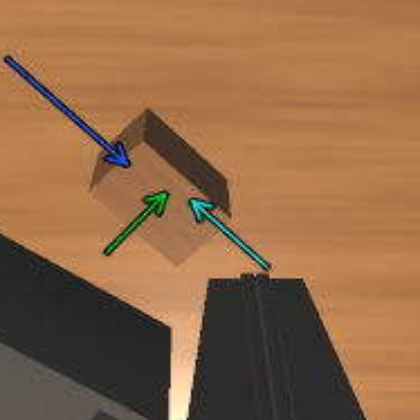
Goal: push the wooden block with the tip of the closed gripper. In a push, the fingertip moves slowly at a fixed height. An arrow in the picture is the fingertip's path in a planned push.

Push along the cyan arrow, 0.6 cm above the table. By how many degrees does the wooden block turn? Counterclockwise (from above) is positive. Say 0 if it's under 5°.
0
